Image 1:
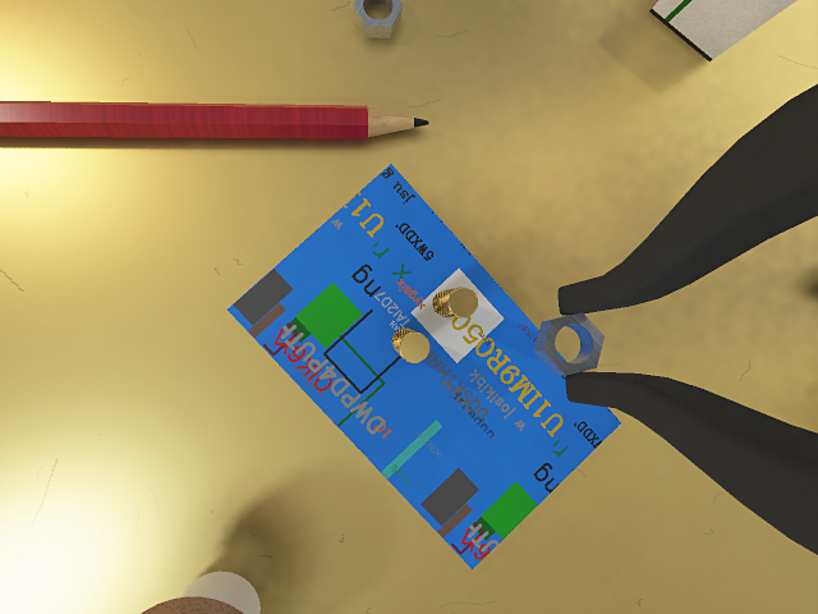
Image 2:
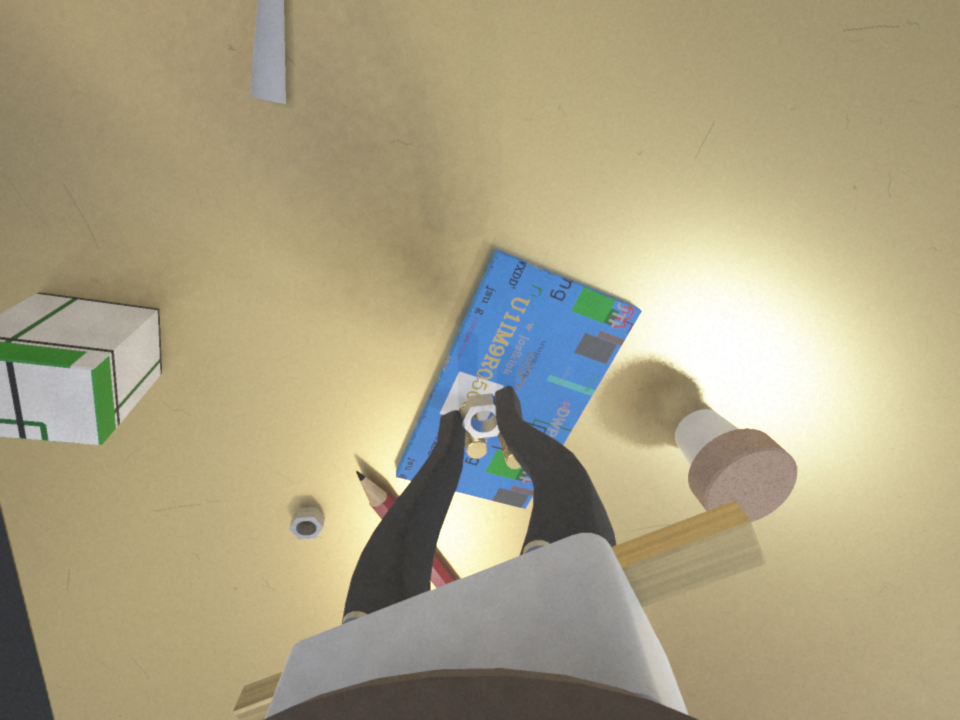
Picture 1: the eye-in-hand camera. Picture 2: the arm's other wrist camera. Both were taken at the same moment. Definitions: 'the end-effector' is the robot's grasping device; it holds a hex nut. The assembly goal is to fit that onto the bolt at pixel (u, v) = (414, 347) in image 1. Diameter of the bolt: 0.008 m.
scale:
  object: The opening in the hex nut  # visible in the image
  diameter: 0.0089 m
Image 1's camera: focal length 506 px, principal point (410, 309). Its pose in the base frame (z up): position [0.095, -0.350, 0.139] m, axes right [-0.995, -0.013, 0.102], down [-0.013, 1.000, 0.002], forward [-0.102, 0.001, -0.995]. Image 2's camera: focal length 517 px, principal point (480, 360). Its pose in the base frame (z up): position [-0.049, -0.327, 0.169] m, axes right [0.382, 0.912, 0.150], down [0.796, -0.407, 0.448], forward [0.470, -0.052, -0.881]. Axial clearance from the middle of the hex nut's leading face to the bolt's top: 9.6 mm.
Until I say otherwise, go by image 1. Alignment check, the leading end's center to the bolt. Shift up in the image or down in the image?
Down
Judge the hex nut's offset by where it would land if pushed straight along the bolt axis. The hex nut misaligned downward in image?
No
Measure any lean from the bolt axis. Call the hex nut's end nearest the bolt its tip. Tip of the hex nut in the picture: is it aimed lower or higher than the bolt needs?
lower
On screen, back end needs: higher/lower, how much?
Lower, 5.4°
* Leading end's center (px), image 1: (562, 344)
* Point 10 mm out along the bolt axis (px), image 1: (419, 351)
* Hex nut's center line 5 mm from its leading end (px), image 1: (571, 343)
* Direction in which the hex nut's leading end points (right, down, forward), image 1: [-0.09, 0.09, 0.99]
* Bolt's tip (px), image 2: (516, 461)
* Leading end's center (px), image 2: (482, 409)
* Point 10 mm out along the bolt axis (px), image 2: (522, 478)
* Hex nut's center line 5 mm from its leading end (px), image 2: (483, 418)
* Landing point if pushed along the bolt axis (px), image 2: (478, 395)
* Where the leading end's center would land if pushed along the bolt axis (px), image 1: (547, 341)
